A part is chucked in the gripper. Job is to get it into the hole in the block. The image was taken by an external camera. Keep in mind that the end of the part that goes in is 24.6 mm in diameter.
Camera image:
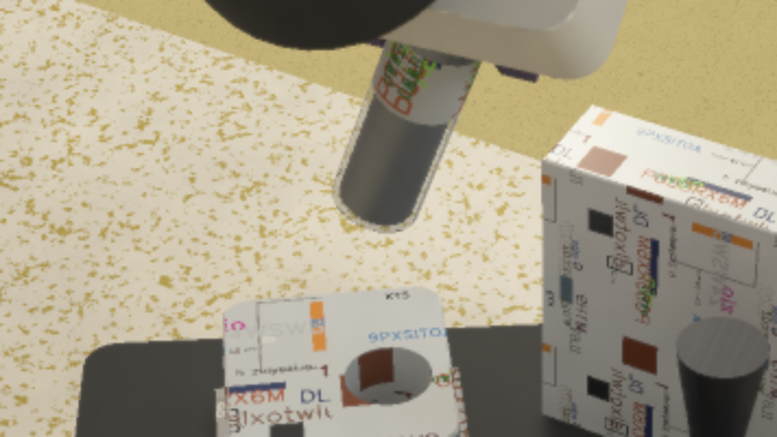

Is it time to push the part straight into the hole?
No. Swing the part's top 18° left and 8° farther from the camera, pivoting on its lower end. Shift the part 1 mm right and 1 mm closer to the camera. Then push it straight in.
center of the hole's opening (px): [388, 375]
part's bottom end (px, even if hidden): [374, 202]
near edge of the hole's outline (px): [390, 404]
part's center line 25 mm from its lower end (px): [400, 136]
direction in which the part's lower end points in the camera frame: [-0.33, 0.66, 0.68]
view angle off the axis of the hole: 49°
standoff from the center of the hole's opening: 62 mm
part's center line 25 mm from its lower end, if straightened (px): [369, 126]
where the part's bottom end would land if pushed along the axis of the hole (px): [384, 374]
